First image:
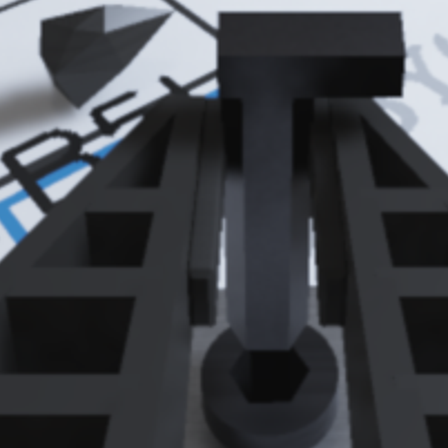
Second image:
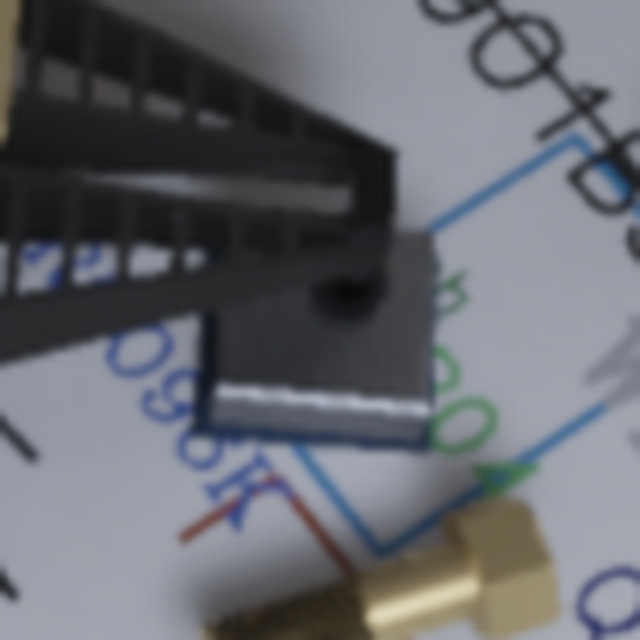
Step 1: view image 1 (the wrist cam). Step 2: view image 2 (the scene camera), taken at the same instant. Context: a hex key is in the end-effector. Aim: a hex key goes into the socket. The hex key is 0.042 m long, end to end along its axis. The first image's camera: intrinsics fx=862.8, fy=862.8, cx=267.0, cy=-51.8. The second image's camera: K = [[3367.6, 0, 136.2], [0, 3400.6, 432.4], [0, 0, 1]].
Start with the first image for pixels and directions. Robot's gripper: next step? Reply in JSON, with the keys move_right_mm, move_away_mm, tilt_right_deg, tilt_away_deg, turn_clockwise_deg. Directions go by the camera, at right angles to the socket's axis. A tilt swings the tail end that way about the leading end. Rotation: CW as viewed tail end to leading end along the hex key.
{"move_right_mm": 0.0, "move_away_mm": 0.1, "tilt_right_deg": -2, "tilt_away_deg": 0, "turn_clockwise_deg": 0}

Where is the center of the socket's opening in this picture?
[269, 371]

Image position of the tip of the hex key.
[267, 323]

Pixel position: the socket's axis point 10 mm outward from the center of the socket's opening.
[267, 310]

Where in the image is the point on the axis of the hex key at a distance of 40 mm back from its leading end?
[267, 26]

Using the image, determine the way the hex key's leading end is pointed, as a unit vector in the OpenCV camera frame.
[0.00, 0.91, 0.42]

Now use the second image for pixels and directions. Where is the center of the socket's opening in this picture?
[347, 282]

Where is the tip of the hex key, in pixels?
[352, 263]

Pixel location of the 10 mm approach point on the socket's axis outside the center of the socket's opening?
[353, 259]

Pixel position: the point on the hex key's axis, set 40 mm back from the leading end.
[377, 168]

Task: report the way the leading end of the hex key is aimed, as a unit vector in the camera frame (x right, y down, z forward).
[-0.06, 0.40, 0.91]

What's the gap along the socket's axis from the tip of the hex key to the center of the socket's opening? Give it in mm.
8 mm

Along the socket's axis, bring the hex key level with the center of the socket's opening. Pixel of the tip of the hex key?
[347, 282]

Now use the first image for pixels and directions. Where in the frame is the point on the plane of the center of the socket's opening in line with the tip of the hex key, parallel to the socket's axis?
[269, 371]
